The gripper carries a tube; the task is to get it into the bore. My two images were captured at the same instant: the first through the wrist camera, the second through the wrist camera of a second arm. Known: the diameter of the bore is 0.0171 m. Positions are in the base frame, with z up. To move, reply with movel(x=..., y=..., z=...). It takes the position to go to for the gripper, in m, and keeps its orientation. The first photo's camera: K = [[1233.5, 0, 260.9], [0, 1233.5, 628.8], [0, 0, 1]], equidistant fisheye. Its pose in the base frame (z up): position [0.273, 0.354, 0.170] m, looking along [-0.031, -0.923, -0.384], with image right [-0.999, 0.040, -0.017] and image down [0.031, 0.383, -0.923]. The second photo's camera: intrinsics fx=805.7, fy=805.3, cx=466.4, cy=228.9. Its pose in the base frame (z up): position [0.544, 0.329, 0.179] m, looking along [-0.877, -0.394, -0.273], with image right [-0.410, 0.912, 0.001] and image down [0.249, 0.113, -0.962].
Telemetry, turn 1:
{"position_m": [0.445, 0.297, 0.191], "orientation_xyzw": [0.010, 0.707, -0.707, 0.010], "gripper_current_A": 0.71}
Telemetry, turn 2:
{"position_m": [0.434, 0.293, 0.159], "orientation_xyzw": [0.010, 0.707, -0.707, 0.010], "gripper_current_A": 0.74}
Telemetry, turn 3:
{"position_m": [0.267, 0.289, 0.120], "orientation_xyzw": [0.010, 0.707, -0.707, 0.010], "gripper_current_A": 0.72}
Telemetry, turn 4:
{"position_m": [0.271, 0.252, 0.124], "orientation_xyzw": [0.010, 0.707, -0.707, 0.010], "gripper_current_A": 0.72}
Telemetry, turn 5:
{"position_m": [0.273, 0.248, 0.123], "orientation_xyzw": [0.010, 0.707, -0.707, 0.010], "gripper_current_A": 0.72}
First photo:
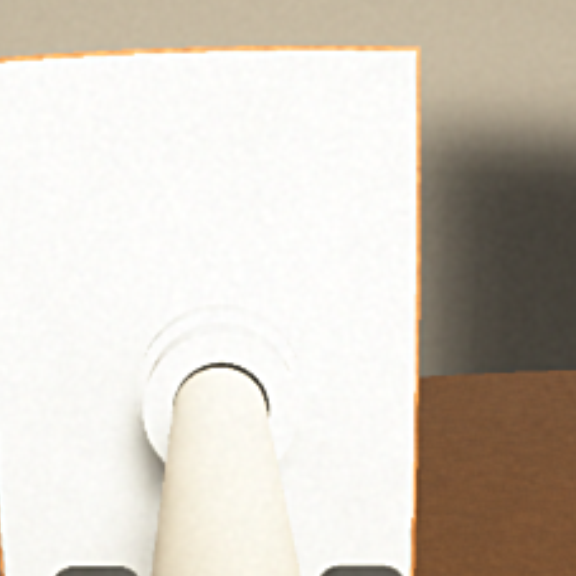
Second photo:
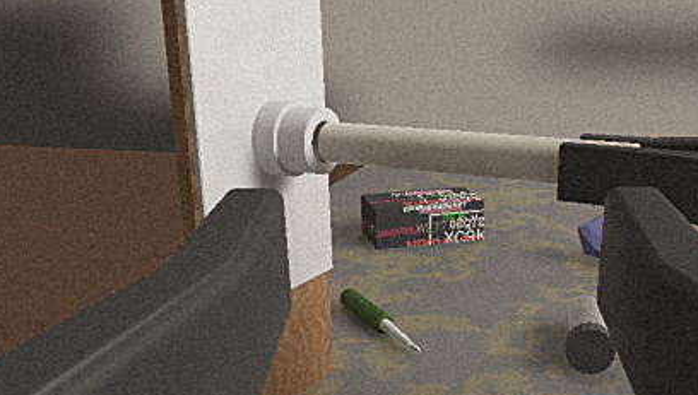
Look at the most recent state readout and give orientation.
[0.010, 0.707, -0.707, 0.010]

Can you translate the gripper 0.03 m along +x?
movel(x=0.303, y=0.248, z=0.123)

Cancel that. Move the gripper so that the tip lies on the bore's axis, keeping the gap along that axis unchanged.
movel(x=0.273, y=0.248, z=0.123)

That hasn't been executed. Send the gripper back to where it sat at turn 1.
movel(x=0.445, y=0.297, z=0.191)
